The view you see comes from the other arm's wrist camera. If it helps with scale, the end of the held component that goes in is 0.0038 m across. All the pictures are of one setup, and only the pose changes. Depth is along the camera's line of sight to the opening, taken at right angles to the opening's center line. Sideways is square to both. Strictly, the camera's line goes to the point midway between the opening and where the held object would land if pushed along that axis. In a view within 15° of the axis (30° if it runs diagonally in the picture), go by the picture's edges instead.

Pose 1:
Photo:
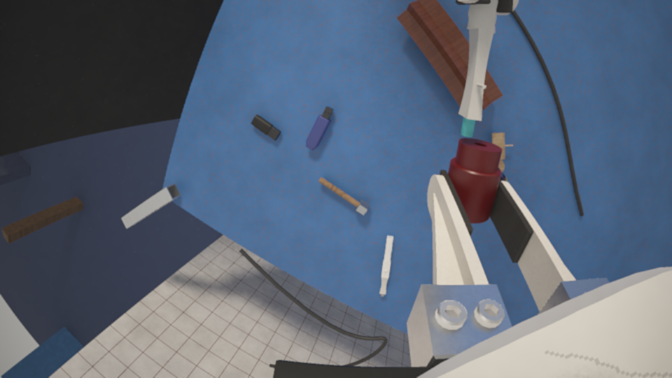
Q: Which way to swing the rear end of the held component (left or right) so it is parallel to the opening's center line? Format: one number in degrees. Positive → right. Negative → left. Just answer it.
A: 0.0
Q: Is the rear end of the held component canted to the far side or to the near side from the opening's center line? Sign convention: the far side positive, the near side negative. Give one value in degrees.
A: 0.0
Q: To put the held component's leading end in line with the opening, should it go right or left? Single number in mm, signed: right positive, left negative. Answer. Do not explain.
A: 5.0
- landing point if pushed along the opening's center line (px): (465, 143)
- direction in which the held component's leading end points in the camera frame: [-0.06, 0.91, 0.41]

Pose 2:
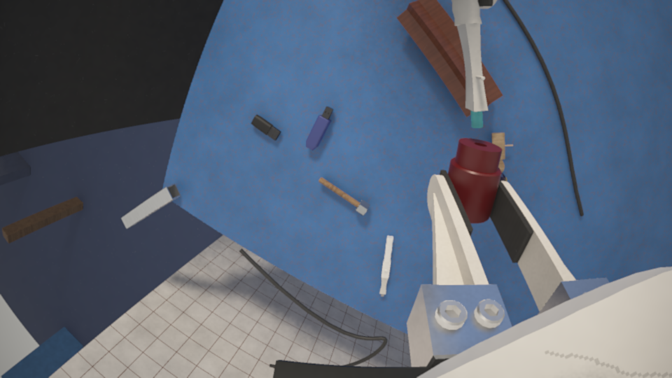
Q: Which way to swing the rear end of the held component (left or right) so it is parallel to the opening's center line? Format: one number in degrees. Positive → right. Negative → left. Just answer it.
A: 12.4
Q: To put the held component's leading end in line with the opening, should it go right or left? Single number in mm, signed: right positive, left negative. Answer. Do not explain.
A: 2.1
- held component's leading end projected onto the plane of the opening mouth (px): (474, 141)
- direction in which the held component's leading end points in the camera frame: [0.16, 0.91, 0.38]

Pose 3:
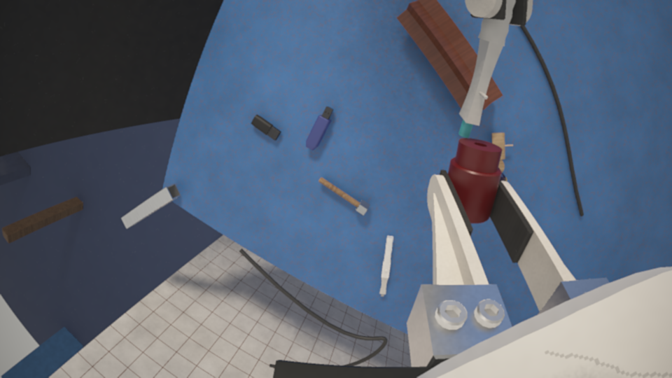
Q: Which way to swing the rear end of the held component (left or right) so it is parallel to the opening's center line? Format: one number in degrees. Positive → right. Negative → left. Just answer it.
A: -8.0
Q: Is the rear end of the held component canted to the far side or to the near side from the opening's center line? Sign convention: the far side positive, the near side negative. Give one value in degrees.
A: -7.4
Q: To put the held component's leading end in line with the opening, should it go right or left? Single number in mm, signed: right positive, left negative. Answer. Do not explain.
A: 6.1
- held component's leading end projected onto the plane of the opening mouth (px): (463, 137)
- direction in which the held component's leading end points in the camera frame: [-0.13, 0.82, 0.56]

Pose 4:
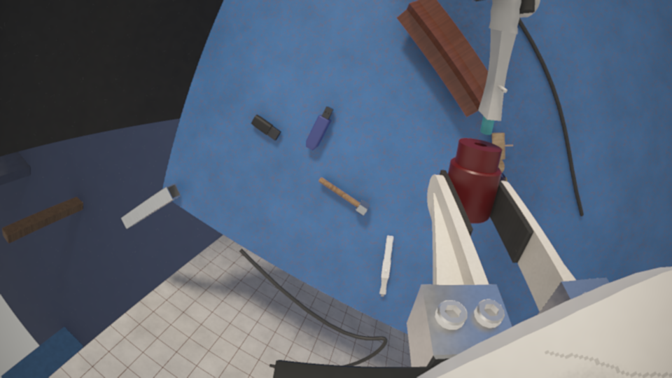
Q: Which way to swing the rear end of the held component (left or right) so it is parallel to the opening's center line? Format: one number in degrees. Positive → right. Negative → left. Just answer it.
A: -1.3
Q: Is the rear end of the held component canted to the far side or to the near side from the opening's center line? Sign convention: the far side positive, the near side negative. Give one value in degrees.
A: -10.0
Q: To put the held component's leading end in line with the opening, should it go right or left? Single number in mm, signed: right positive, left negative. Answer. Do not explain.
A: -0.9
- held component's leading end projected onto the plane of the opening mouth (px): (483, 144)
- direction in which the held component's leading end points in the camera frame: [0.00, 0.83, 0.55]
